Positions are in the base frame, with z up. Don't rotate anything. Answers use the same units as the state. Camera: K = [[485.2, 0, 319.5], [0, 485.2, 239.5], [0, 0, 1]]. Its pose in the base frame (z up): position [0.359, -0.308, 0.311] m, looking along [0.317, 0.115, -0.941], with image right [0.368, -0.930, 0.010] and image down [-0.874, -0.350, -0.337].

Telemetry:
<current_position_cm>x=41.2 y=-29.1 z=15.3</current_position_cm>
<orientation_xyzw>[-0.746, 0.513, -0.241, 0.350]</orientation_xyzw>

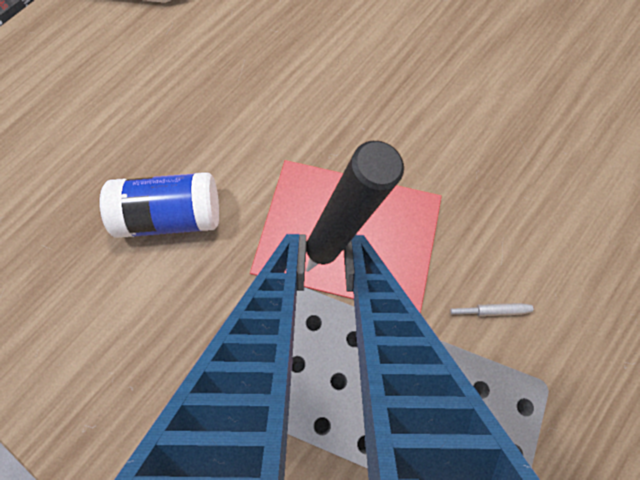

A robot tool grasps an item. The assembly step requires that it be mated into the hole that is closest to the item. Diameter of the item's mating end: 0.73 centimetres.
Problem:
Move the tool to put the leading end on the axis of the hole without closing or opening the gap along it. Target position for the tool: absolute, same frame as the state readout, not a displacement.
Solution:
x=40.6 y=-29.6 z=15.3

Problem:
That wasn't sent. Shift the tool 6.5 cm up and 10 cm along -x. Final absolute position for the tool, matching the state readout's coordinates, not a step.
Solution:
x=31.2 y=-29.1 z=21.8

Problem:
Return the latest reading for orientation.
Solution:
[-0.746, 0.513, -0.241, 0.350]
